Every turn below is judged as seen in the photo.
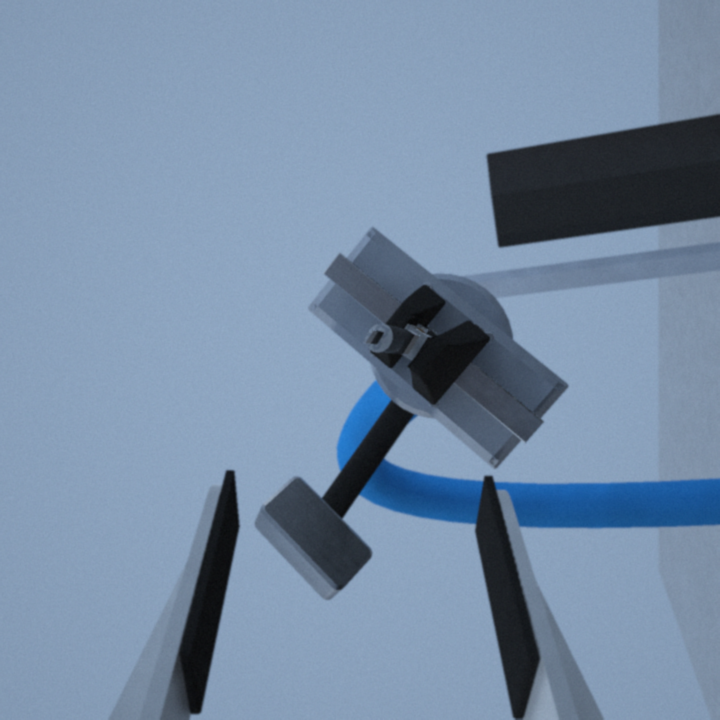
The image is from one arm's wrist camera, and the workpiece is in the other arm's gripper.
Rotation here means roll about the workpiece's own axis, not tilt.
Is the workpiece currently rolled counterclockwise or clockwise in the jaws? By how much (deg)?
counterclockwise, 7.3°

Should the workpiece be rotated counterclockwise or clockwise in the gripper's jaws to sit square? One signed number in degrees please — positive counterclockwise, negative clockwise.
-7.3
